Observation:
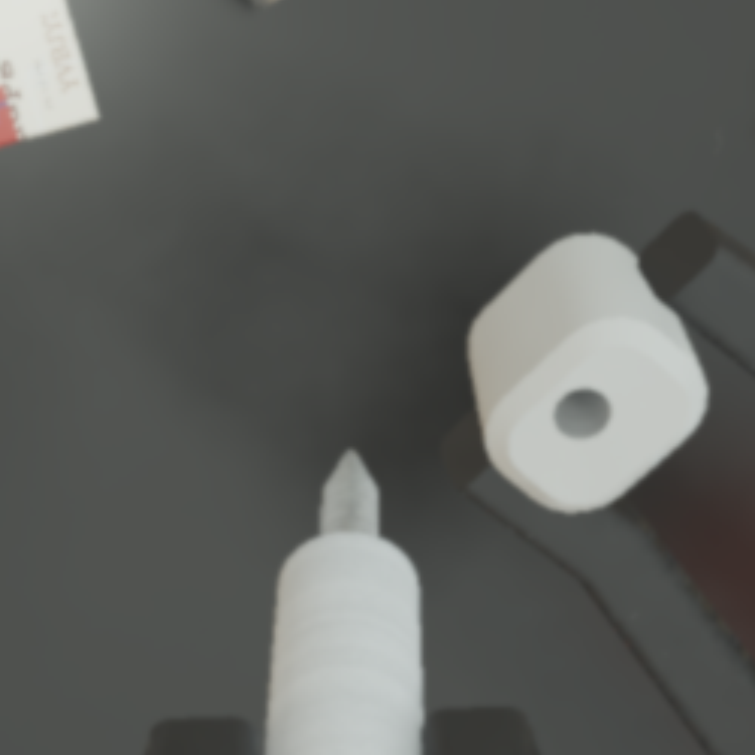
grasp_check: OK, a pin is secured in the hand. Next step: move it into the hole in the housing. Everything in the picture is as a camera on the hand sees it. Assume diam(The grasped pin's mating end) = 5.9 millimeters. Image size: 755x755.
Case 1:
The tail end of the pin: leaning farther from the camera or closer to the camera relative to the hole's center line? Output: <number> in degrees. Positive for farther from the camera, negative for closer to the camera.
1
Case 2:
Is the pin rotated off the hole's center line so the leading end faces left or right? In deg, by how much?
Right, 2 degrees
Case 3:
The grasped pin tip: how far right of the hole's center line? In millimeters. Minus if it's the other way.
-26.0
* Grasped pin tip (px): x=351, y=453
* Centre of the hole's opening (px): x=582, y=414
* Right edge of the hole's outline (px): x=611, y=409
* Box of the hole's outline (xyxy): [553, 388, 611, 439]
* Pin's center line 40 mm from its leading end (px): x=346, y=678
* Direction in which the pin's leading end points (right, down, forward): [0.04, -0.55, 0.83]
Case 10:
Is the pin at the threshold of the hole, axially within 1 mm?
Yes
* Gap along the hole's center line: 0.2 mm
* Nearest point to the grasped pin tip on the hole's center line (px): x=582, y=414
